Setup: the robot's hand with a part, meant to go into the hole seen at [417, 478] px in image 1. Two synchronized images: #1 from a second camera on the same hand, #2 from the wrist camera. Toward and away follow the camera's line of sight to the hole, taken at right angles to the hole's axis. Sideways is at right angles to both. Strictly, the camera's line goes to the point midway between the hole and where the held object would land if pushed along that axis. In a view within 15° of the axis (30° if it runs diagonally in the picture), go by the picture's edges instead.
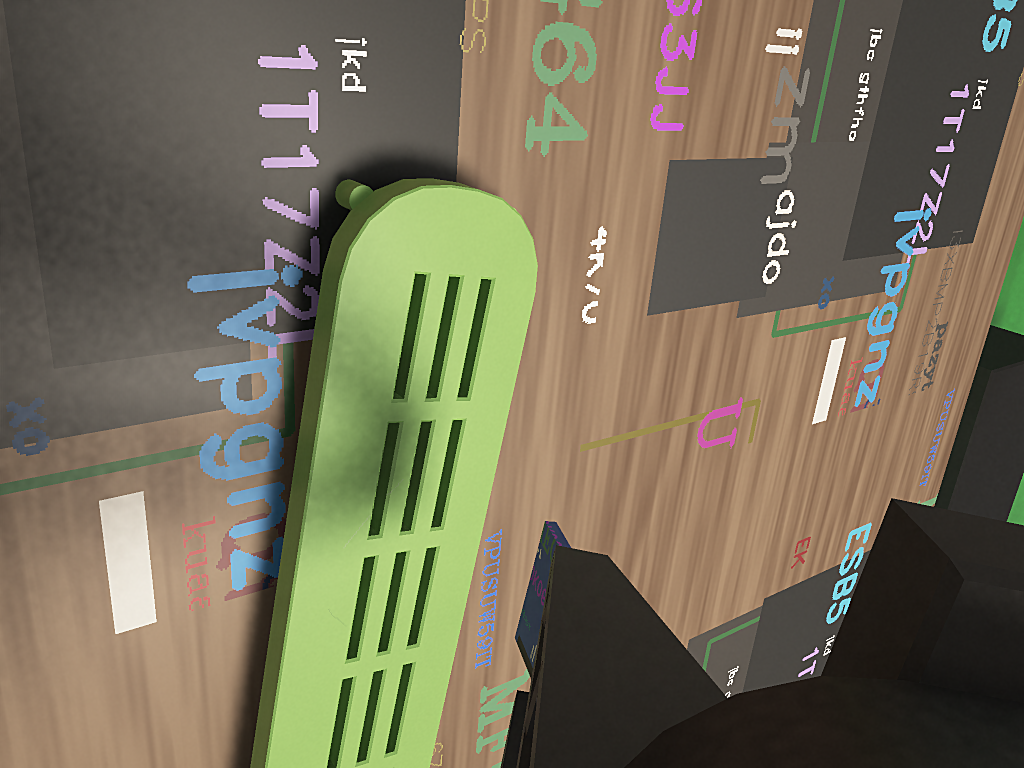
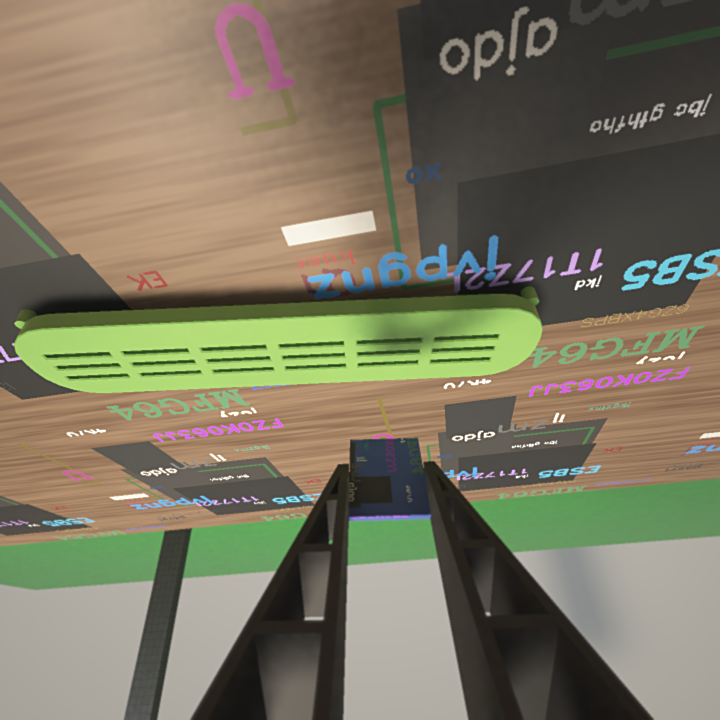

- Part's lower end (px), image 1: (534, 580)
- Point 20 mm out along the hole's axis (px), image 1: (471, 525)
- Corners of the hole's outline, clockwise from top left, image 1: (422, 422), (433, 422), (412, 531), (401, 533)
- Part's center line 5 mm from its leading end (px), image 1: (542, 596)
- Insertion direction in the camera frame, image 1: [-0.57, -0.36, 0.73]
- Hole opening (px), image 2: (388, 353)
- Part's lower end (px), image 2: (383, 440)
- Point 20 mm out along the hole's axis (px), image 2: (393, 397)
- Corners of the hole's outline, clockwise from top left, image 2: (357, 352), (420, 350), (419, 353), (357, 356)
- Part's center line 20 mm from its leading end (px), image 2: (387, 485)
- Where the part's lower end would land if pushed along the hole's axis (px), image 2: (377, 361)
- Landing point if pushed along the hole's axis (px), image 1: (436, 495)
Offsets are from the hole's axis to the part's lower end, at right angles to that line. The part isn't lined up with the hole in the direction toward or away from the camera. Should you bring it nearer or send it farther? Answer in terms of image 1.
Nearer
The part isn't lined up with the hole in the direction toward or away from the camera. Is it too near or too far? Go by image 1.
Too far
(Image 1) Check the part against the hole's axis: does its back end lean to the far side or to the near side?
Near side
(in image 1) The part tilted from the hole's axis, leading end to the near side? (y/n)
No
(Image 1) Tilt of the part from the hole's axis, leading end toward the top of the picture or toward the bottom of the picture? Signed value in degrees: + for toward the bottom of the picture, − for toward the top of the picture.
-14.0
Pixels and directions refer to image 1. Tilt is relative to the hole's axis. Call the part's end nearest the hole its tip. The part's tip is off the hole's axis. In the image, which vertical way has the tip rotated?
Up
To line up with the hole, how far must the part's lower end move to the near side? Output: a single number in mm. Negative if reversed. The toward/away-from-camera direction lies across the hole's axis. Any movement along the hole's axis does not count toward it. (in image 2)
5.1
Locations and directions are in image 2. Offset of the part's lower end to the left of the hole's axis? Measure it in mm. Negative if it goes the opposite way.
4.6
